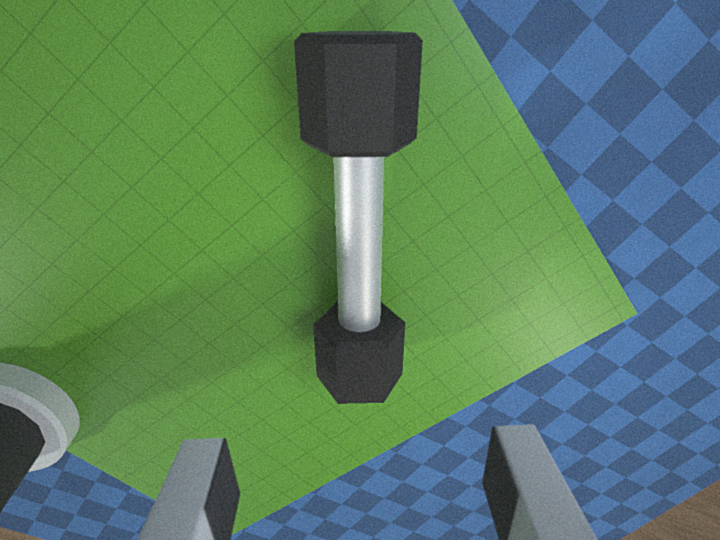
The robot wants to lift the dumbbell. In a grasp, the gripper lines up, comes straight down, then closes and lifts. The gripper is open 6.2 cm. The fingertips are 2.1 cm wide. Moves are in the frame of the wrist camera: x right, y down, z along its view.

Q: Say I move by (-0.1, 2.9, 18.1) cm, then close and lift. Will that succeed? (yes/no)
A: no

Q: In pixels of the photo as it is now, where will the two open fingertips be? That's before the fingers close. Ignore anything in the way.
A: (311, 387) and (406, 383)

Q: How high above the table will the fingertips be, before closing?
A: 1.9 cm

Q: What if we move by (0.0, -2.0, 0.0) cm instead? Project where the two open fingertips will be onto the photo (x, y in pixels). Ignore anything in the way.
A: (233, 383) and (486, 373)

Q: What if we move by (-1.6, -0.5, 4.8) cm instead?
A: (227, 393) and (402, 386)
